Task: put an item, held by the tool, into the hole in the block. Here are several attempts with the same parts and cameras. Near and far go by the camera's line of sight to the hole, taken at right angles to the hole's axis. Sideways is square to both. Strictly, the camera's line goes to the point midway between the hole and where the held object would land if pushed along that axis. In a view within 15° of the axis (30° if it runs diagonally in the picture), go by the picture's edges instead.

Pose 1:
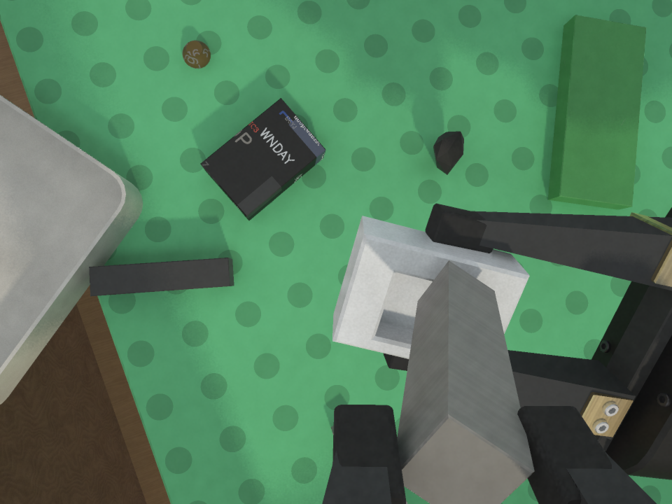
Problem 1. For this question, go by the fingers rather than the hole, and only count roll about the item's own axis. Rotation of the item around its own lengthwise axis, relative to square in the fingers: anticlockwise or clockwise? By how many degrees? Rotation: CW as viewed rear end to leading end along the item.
32° clockwise

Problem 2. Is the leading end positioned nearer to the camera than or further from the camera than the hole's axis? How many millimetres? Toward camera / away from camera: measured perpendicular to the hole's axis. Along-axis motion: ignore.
4 mm nearer

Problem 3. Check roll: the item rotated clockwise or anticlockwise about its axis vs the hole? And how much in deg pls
17° clockwise

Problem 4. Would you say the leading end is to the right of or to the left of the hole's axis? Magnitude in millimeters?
12 mm right
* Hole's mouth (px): (420, 315)
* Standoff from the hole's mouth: 4 mm

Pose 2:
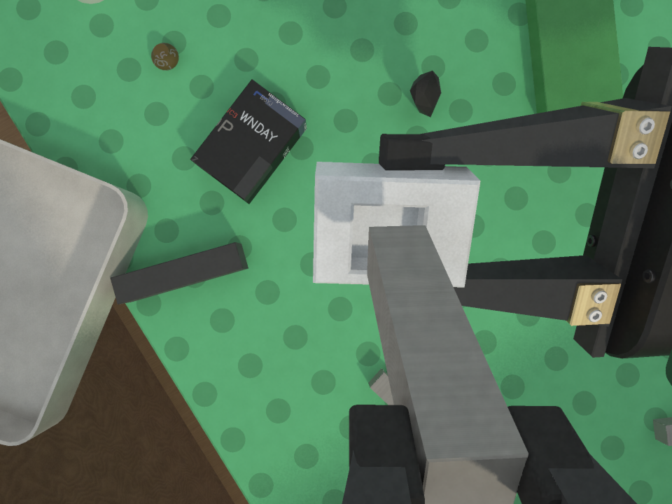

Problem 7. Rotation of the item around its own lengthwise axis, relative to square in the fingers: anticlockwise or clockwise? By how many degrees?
0°

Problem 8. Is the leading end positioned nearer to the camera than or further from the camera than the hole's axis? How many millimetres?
5 mm nearer

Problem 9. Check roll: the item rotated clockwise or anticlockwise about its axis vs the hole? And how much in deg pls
2° anticlockwise

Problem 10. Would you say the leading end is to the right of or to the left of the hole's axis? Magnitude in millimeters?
2 mm right
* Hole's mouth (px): (387, 240)
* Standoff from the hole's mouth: 19 mm

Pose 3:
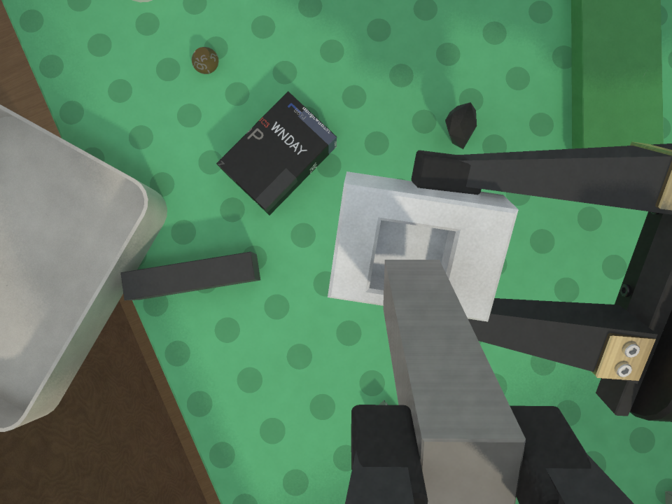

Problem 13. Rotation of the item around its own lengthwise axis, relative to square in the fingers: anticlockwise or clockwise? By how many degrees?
0°

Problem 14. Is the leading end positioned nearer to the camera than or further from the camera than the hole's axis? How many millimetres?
4 mm further

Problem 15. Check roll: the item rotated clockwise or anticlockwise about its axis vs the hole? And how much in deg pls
8° anticlockwise

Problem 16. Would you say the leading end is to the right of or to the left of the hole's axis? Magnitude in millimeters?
2 mm left
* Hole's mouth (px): (411, 261)
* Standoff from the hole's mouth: 7 mm

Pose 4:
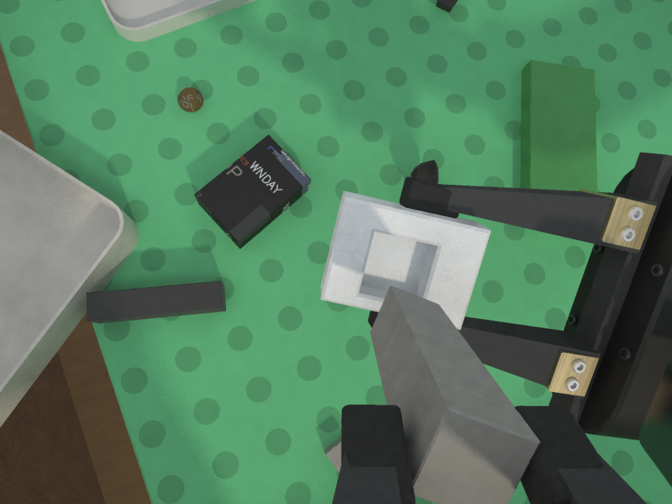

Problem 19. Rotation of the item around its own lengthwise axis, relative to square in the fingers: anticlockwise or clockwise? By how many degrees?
22° clockwise

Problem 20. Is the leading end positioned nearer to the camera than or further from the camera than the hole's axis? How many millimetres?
6 mm further

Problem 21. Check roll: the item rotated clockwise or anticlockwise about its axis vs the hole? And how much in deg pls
9° clockwise

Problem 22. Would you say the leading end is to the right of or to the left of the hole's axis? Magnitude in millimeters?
5 mm left
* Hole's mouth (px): (398, 270)
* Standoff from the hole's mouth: 25 mm
